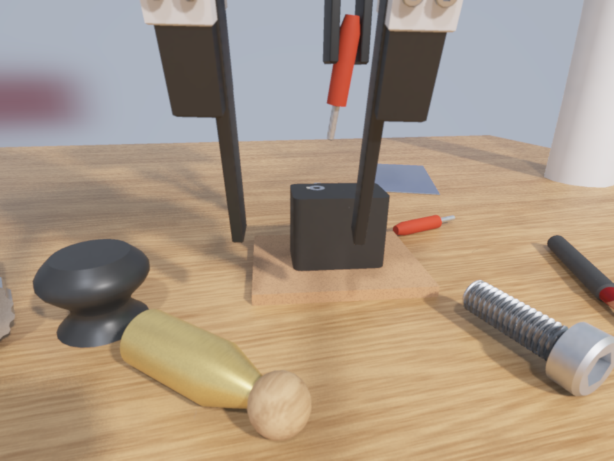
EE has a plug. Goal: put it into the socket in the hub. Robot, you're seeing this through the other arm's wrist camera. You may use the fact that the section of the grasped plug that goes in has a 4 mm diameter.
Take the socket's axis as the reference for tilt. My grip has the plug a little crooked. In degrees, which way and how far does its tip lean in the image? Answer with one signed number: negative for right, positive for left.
8°

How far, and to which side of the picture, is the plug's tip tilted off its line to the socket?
8° to the left

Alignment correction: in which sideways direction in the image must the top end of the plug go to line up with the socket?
Left

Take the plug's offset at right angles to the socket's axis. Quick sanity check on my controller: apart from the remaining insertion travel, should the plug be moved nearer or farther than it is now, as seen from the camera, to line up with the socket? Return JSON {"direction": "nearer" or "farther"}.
{"direction": "farther"}

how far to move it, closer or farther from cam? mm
farther, 4 mm

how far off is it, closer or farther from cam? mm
closer, 4 mm

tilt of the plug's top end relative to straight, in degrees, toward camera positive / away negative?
+4°

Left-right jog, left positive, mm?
6 mm
